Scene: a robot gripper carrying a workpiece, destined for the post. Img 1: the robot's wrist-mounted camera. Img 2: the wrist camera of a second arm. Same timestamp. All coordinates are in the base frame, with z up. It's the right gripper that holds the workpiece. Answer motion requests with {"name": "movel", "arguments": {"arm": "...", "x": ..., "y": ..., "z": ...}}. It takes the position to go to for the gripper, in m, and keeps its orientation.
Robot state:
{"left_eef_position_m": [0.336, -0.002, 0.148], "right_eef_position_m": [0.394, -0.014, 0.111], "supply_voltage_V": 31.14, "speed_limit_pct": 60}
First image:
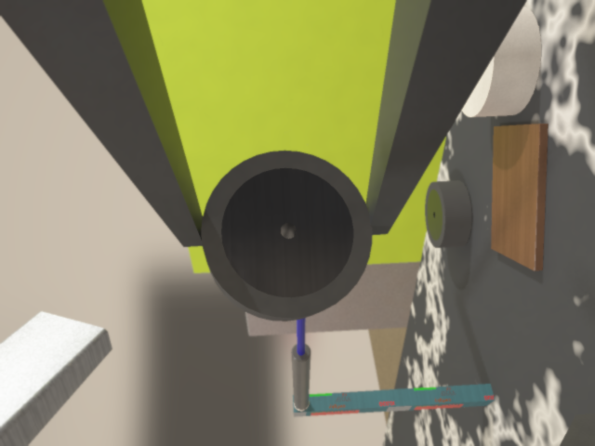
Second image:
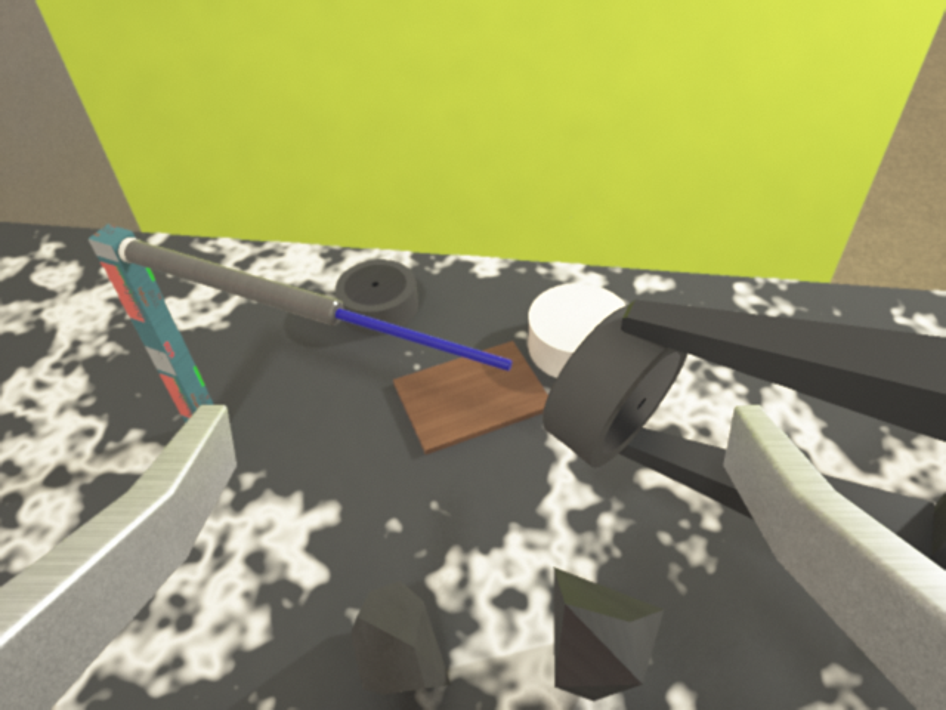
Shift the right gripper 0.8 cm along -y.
{"name": "movel", "arguments": {"arm": "right", "x": 0.394, "y": -0.022, "z": 0.111}}
